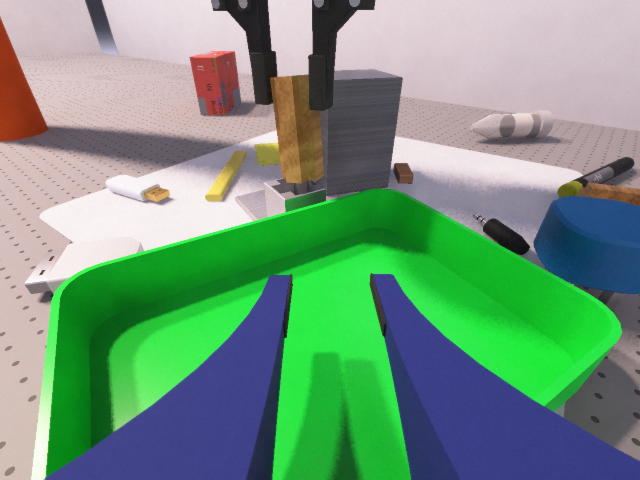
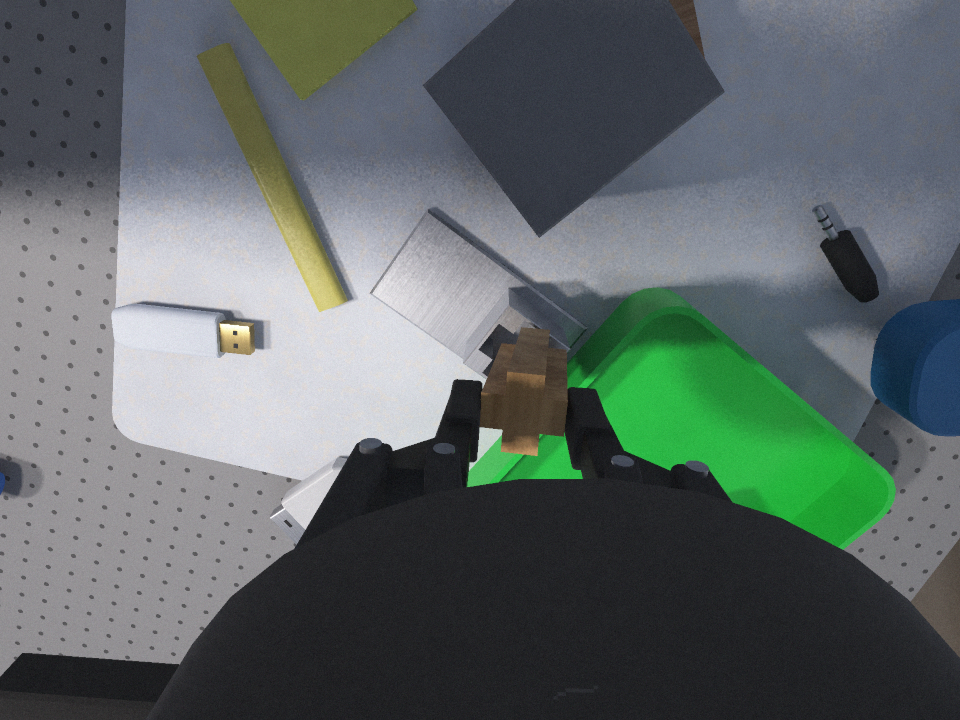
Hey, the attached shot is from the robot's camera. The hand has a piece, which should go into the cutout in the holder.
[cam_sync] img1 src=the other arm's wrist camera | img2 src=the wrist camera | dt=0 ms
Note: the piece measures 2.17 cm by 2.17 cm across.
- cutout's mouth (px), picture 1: (294, 185)
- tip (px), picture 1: (303, 177)
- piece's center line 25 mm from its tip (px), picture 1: (298, 131)
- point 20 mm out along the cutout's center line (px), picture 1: (293, 151)
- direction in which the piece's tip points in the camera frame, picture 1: [0.07, 0.88, 0.48]
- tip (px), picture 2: (532, 359)
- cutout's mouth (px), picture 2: (516, 356)
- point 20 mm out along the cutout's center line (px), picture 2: (518, 378)
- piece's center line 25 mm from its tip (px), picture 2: (528, 382)
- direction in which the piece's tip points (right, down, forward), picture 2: [0.14, -0.27, 0.95]
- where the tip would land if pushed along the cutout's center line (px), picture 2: (531, 354)
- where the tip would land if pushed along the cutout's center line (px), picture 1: (303, 186)
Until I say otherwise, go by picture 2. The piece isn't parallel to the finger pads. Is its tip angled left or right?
right
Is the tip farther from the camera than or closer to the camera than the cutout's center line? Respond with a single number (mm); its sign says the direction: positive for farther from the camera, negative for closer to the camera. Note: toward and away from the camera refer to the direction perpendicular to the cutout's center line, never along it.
-0.1
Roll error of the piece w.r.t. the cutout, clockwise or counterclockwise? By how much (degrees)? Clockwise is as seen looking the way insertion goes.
33.1° counterclockwise
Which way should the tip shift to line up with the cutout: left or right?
left
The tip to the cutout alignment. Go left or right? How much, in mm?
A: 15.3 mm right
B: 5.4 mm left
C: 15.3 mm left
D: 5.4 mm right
B
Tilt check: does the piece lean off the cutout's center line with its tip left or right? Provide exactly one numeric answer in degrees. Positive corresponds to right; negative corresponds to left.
5.4
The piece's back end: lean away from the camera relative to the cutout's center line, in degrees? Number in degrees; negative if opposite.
-5.2
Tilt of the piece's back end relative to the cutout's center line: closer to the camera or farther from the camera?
closer
